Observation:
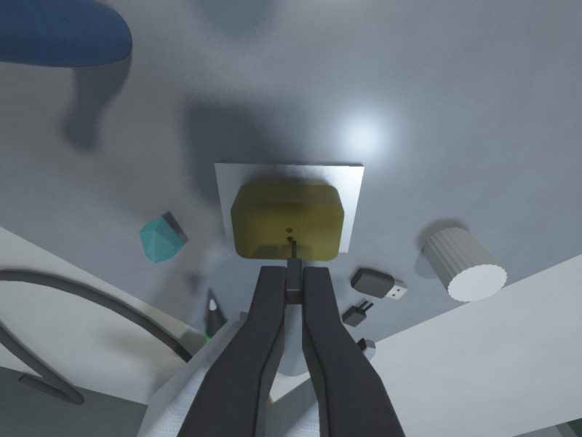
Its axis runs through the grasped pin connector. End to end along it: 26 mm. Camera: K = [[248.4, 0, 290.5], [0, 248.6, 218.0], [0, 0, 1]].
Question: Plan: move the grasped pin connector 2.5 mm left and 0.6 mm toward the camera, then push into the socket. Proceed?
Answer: Not yet. Tilt the grasped pin connector's rear end 10 deg toward the camera, pivoting on its tip. Then make that move, and push it straight in.
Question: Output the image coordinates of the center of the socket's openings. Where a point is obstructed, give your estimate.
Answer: [289, 235]
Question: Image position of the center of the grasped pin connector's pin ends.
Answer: [294, 245]
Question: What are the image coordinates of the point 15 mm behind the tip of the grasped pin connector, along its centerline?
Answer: [294, 273]
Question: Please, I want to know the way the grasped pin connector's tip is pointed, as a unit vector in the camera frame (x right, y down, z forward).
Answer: [0.01, -0.69, 0.72]
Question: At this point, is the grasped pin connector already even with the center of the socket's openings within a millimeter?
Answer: No
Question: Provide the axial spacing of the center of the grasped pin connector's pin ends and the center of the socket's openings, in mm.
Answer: 7.0 mm
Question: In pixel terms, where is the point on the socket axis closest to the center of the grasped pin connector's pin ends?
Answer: [288, 244]
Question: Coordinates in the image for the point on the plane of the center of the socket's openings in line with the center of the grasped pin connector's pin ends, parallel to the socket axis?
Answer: [294, 236]
